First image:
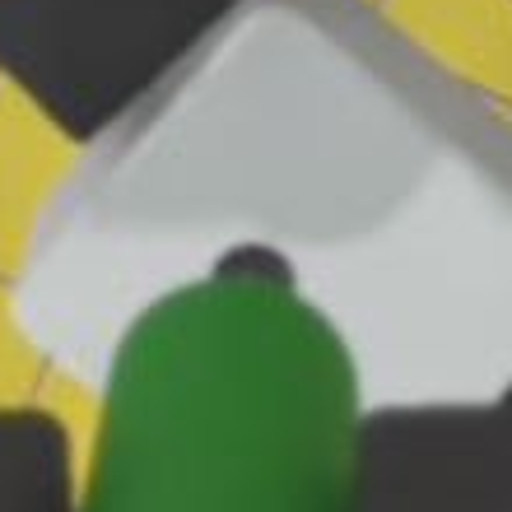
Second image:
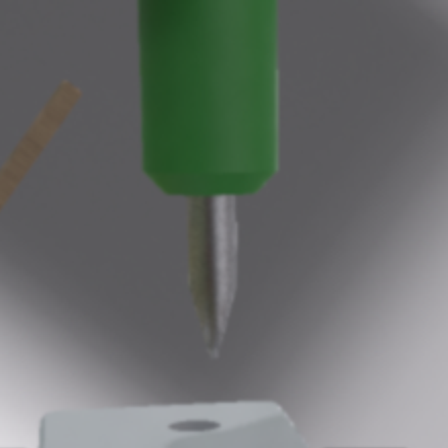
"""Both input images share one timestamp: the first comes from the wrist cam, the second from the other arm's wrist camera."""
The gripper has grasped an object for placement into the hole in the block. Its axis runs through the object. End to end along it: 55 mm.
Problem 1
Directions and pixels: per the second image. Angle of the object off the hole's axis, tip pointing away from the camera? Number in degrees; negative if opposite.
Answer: -1
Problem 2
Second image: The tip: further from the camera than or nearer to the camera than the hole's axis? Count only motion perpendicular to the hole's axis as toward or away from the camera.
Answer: Nearer
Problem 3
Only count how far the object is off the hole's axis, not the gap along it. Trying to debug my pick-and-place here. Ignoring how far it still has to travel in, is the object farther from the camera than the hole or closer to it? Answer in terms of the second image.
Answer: Closer
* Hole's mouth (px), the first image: (252, 286)
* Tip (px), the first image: (247, 279)
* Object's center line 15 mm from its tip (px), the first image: (235, 382)
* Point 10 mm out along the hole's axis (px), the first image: (248, 350)
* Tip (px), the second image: (214, 357)
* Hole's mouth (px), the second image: (194, 425)
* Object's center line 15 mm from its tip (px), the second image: (210, 191)
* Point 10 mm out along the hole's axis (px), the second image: (191, 320)
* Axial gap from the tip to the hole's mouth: 7 mm
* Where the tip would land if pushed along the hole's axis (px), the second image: (216, 429)
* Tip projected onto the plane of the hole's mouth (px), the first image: (250, 237)
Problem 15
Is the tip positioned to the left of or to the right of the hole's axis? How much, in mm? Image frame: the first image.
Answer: 0 mm
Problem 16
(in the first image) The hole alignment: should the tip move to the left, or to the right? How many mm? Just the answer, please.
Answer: 0 mm
